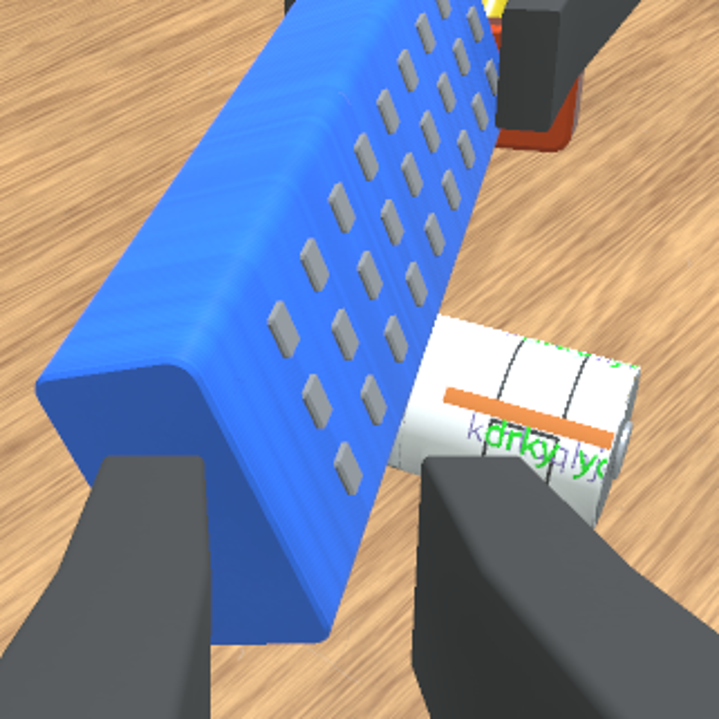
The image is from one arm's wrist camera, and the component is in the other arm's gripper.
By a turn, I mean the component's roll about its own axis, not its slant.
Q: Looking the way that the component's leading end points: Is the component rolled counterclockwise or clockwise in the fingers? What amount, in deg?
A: clockwise, 19°

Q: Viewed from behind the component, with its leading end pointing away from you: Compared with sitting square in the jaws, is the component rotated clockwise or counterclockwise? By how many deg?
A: clockwise, 19°

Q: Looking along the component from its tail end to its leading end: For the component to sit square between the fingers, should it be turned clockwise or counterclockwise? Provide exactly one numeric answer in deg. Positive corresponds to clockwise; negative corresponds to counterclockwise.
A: -19
